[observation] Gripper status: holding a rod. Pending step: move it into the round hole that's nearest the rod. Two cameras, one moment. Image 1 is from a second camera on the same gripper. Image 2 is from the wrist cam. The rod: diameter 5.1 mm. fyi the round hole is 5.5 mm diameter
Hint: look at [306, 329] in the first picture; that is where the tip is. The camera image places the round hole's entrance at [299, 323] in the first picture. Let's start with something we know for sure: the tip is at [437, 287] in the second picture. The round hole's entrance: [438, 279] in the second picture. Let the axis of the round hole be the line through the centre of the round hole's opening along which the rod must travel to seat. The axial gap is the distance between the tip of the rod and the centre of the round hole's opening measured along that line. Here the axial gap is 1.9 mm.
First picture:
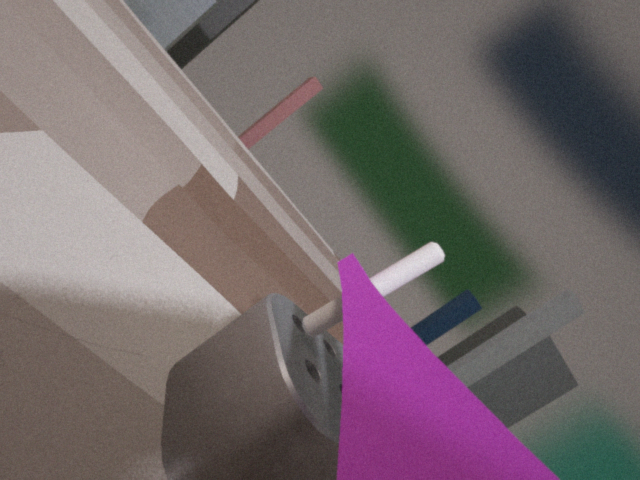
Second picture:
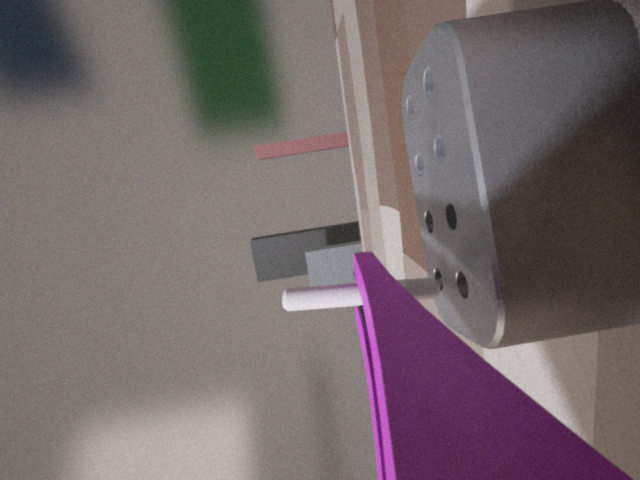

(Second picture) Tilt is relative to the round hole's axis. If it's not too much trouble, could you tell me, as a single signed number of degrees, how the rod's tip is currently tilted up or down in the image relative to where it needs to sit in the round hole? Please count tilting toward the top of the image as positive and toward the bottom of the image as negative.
-5°
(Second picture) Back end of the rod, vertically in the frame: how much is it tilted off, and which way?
5°, up
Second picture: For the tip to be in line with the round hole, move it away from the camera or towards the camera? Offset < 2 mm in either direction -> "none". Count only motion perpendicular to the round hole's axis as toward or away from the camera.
Away
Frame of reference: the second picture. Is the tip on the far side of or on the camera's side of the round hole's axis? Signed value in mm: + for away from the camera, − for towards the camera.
-3.9
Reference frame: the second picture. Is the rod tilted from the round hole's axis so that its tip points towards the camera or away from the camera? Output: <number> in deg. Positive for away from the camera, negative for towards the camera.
+2
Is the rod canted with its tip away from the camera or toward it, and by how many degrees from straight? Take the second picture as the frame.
Tip away from the camera, 2°
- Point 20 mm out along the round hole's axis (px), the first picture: [365, 276]
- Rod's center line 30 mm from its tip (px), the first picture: [418, 262]
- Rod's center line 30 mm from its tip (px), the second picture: [307, 297]
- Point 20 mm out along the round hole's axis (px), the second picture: [356, 292]
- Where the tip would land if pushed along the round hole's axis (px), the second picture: [445, 286]
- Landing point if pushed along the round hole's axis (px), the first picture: [299, 333]
